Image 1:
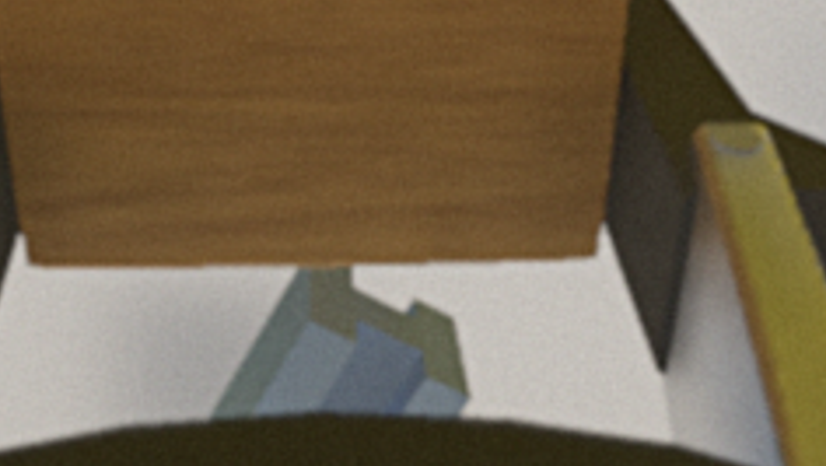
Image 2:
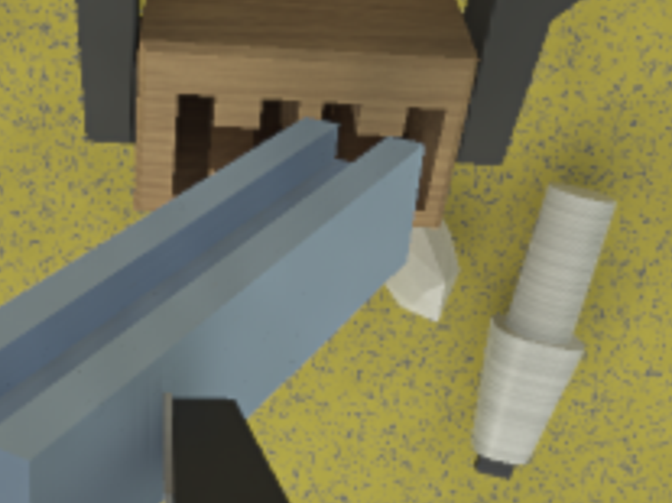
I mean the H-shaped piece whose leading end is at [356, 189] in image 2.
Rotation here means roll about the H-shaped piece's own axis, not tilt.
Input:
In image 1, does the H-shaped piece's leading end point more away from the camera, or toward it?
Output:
toward
